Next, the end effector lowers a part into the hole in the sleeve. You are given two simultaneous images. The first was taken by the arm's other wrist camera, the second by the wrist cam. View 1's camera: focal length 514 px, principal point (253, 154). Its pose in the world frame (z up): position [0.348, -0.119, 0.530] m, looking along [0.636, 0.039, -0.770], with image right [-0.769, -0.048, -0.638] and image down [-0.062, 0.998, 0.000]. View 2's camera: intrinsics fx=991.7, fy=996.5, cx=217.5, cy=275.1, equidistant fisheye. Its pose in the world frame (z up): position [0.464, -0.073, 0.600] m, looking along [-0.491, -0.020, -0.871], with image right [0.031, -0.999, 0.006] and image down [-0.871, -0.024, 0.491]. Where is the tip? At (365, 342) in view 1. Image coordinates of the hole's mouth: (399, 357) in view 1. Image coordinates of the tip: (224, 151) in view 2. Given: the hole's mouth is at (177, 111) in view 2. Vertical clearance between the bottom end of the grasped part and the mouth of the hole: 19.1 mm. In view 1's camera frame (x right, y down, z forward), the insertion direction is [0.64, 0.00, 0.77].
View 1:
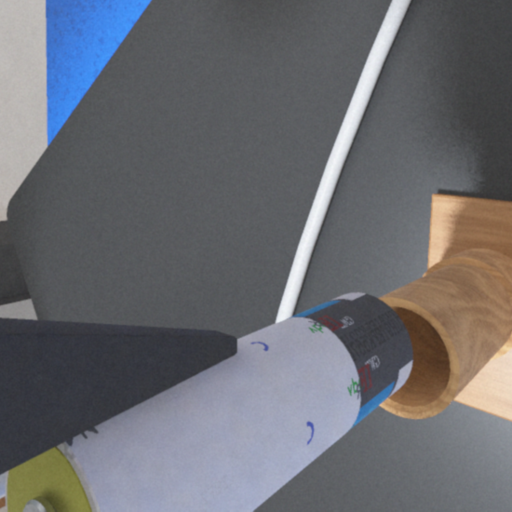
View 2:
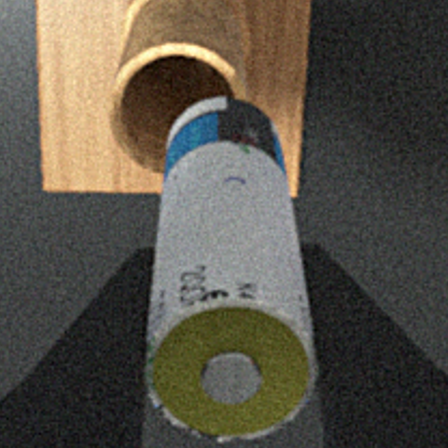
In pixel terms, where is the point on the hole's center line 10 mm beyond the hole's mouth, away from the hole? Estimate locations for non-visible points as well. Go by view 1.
(380, 370)
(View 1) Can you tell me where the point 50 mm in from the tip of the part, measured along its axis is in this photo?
(189, 448)
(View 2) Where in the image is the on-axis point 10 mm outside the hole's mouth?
(176, 129)
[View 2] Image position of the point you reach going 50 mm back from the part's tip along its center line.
(228, 290)
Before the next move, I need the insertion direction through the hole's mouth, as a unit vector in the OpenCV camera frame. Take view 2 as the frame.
[-0.01, -0.49, 0.87]
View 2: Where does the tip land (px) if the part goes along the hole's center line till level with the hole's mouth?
(223, 114)
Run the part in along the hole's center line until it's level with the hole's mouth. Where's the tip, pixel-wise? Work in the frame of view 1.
(402, 320)
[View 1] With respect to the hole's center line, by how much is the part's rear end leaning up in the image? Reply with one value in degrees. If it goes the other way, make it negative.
0
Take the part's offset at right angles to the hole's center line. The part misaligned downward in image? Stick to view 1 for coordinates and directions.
No
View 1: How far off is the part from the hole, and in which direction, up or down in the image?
9 mm up
